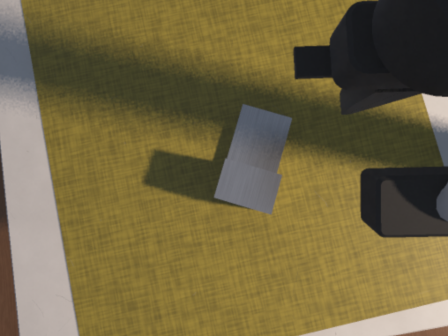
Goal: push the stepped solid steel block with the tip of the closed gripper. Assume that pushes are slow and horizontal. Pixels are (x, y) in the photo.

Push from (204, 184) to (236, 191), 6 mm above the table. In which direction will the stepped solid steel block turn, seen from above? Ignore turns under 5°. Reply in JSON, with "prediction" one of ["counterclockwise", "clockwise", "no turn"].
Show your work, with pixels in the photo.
In the photo, it goes mostly right.
The center of mass is at (249, 174).
The push's line passes below the center of mass.
Pushing right, below the center of mass, turns it counterclockwise.
Answer: {"prediction": "counterclockwise"}
